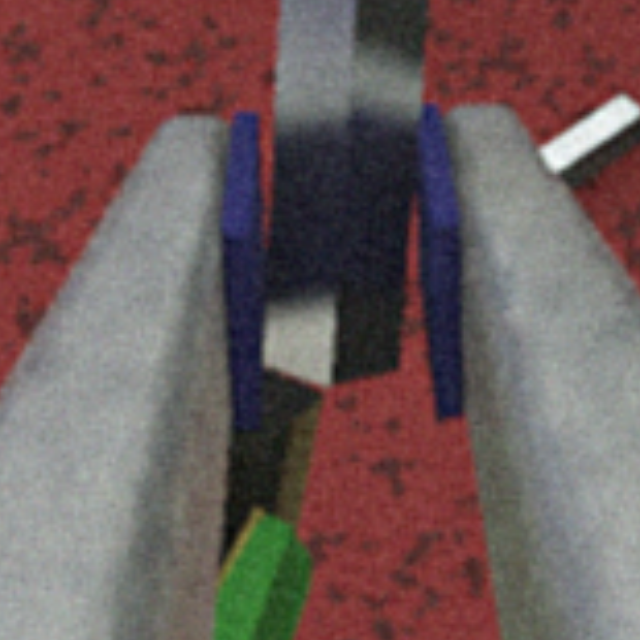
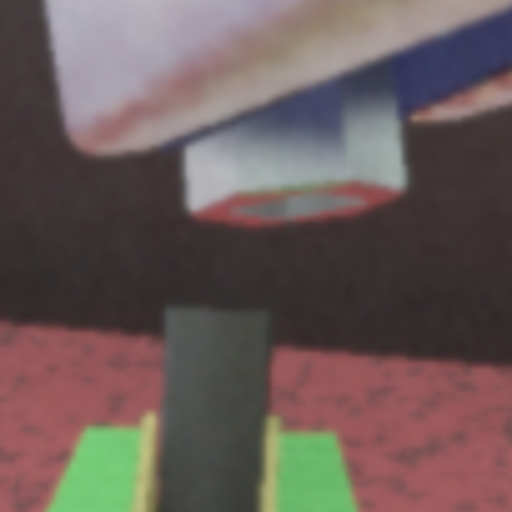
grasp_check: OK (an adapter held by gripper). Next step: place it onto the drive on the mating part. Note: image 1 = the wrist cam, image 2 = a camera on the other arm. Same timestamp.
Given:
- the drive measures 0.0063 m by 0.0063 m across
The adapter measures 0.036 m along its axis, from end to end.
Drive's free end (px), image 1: (276, 395)
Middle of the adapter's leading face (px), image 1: (331, 351)
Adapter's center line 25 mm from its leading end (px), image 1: (350, 72)
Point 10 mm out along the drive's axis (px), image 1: (294, 296)
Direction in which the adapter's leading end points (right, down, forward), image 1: [-0.08, 0.95, 0.29]
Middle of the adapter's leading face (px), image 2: (298, 206)
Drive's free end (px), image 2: (220, 315)
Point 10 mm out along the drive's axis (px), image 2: (227, 150)
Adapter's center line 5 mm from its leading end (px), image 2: (290, 125)
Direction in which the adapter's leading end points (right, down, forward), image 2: [0.10, 0.93, -0.35]
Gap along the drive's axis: 6.6 mm
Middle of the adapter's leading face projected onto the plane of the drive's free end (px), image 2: (294, 317)
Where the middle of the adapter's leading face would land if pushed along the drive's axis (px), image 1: (318, 417)
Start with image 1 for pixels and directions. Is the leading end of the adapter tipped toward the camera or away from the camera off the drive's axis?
Toward
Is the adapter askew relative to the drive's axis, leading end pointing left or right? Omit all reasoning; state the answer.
Right
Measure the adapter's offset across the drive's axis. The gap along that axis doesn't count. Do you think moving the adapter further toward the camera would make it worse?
Yes
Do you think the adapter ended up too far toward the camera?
Yes
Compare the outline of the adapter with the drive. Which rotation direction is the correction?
Counterclockwise
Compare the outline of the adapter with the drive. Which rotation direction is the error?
Clockwise
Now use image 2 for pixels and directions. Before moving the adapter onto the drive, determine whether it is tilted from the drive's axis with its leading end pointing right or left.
Right
